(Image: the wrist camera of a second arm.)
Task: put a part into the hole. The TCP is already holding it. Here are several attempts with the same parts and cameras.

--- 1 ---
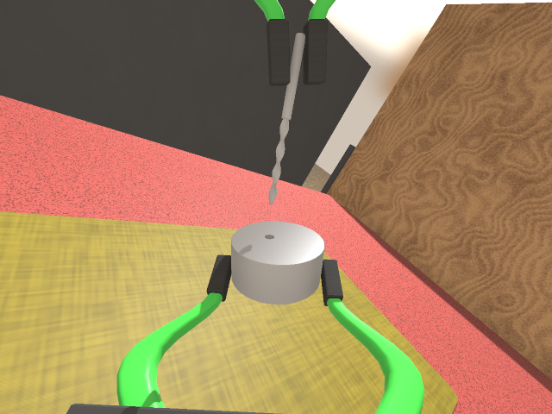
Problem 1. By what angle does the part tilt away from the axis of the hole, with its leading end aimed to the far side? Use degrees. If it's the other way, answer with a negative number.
-1
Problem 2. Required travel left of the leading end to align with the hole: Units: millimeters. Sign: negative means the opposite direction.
0
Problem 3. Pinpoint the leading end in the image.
(270,203)

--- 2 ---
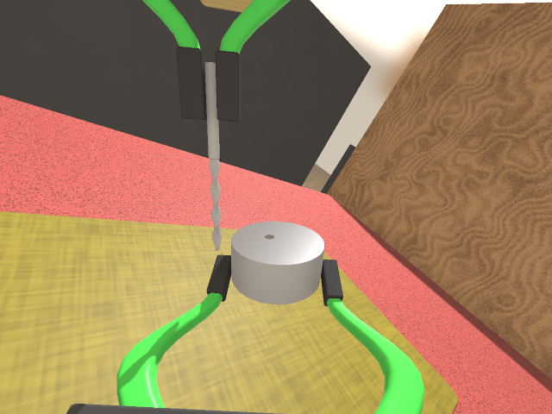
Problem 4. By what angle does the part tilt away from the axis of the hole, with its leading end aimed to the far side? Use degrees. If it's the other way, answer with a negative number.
0
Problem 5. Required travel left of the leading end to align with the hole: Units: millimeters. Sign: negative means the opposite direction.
-22
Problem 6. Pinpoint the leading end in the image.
(217,248)
